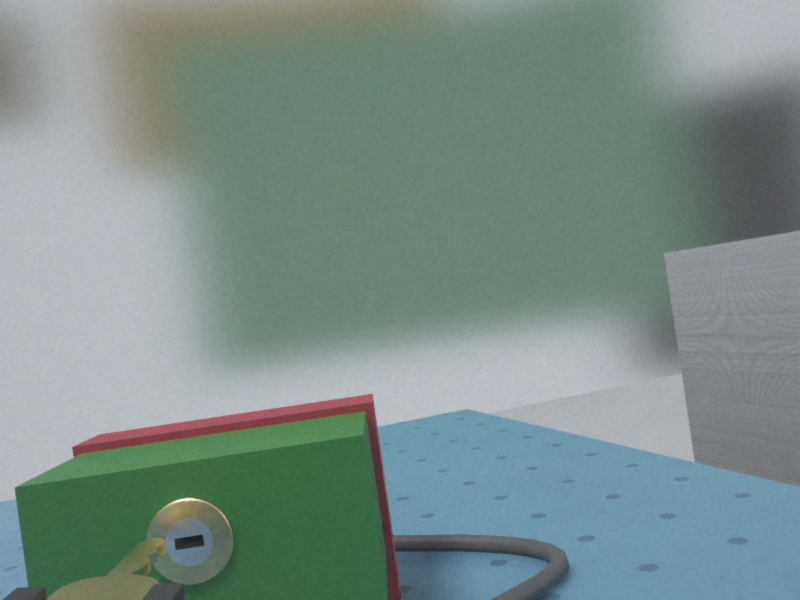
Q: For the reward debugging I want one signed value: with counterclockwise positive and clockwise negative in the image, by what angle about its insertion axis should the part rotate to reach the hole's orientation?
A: 7°

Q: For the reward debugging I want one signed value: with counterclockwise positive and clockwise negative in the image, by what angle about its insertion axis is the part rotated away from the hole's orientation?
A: -7°

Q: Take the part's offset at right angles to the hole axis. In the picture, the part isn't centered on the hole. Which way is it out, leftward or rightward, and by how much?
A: Leftward, 6.7 mm

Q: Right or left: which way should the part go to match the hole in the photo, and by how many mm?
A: Right, 6.7 mm

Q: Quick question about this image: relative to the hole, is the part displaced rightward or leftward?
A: It's displaced leftward.

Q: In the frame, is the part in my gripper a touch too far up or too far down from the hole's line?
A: up

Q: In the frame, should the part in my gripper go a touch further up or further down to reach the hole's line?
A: down
